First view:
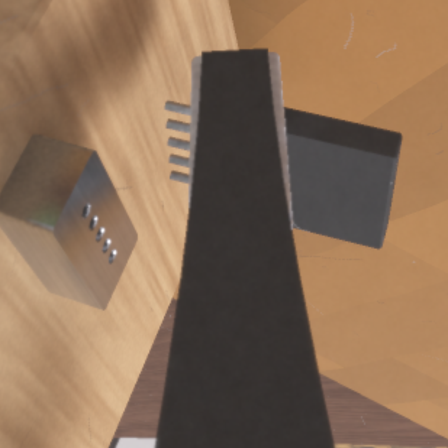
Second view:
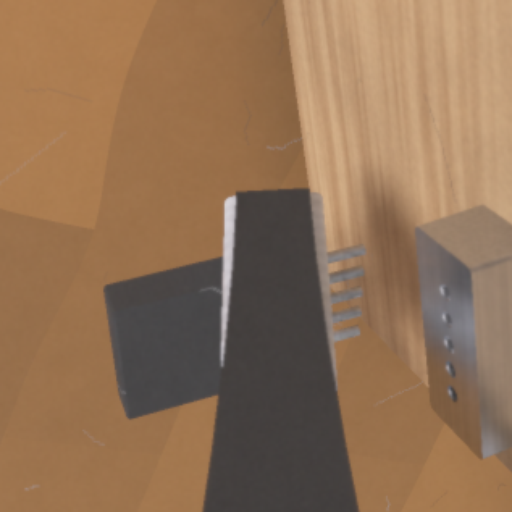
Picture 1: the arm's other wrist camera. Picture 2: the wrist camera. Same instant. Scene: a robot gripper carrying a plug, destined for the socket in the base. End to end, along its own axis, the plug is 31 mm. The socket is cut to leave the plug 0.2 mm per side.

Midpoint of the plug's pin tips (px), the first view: (169, 141)
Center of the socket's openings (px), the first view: (99, 234)
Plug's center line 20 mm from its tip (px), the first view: (309, 174)
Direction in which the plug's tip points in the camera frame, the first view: [-0.95, -0.21, 0.21]
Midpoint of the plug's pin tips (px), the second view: (360, 290)
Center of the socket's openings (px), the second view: (449, 344)
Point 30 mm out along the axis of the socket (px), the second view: (202, 438)
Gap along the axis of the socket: 3 mm
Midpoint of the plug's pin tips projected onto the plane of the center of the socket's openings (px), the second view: (383, 282)
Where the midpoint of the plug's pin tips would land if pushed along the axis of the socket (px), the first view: (148, 135)
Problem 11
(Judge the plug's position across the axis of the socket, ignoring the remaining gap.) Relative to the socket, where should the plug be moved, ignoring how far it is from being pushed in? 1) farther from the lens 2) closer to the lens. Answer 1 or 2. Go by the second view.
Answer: 2
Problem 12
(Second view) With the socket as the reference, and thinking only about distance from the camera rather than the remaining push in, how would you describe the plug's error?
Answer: Further from the camera than the target
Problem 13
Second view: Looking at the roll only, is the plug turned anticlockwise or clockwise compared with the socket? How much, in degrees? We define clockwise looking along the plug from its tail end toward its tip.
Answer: Clockwise, 14 deg
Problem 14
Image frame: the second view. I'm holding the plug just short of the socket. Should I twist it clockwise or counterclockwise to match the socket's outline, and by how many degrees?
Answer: Counterclockwise, 14 degrees.
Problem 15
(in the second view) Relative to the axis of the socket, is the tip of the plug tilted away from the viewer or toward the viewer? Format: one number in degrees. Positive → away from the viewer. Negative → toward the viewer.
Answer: -1
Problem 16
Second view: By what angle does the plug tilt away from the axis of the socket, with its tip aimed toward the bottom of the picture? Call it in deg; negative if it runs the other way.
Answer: 5
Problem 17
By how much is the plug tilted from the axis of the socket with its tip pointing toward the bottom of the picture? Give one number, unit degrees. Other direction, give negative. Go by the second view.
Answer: 5
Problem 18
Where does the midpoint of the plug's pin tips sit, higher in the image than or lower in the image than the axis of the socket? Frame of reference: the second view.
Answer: Higher
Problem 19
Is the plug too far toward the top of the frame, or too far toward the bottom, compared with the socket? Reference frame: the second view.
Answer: Too far toward the top
